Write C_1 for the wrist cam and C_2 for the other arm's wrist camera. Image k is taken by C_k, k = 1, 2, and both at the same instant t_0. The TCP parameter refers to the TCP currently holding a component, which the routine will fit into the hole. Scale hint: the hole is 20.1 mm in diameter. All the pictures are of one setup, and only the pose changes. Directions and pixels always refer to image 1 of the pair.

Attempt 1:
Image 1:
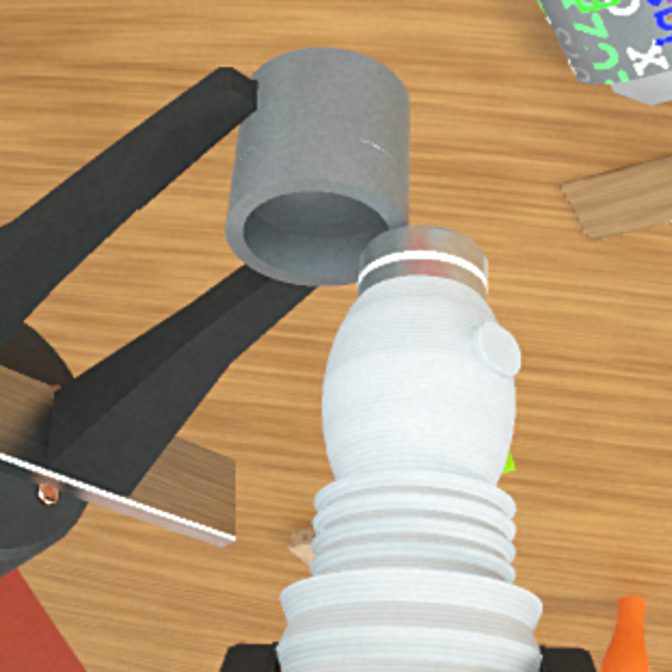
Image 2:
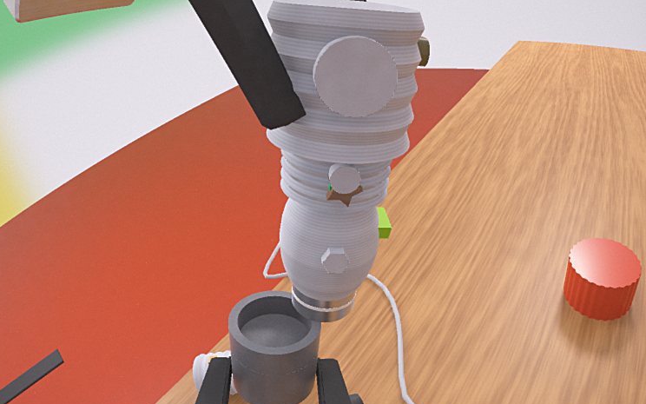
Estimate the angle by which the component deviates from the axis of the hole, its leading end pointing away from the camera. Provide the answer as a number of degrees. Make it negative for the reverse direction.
-1
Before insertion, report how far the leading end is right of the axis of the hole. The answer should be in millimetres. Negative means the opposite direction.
14.7
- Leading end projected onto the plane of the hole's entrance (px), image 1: (423,256)

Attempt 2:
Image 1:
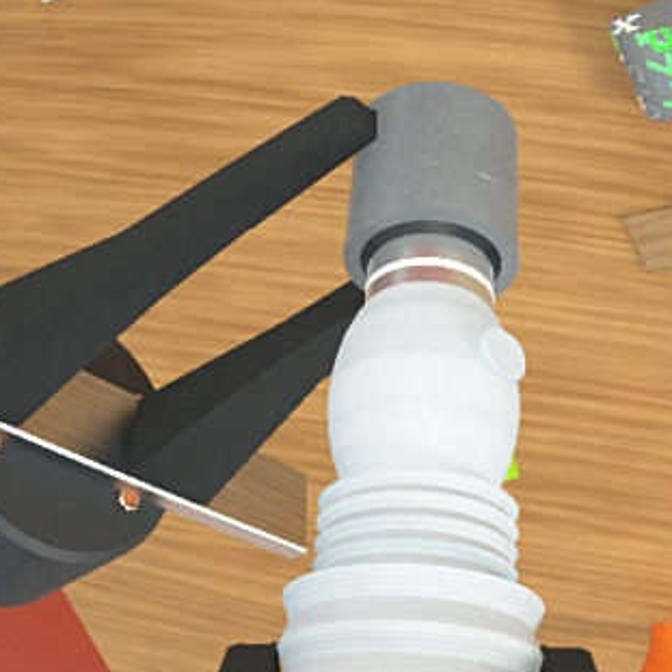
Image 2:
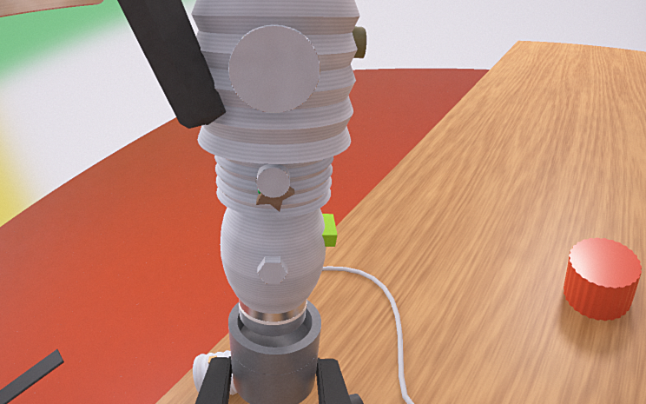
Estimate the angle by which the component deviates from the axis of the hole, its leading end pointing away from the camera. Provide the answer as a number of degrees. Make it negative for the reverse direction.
0
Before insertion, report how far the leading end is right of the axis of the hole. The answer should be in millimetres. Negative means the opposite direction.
0.0
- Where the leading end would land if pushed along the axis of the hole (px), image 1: (431,259)

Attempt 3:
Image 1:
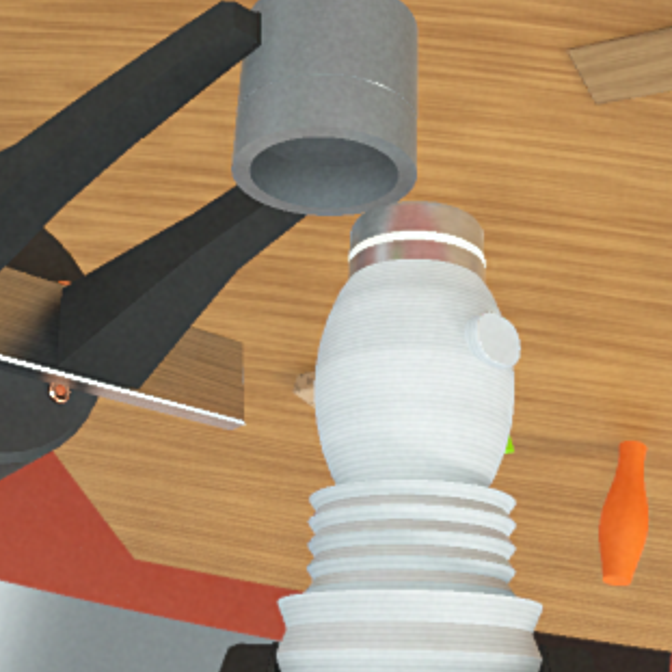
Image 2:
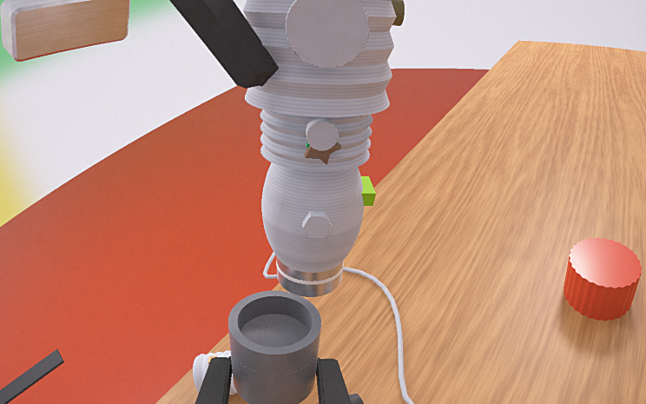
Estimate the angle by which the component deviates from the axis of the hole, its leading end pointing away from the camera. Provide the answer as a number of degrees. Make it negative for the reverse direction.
0
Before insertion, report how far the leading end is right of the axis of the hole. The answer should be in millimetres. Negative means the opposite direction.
12.6
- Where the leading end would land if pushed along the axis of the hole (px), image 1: (417,177)
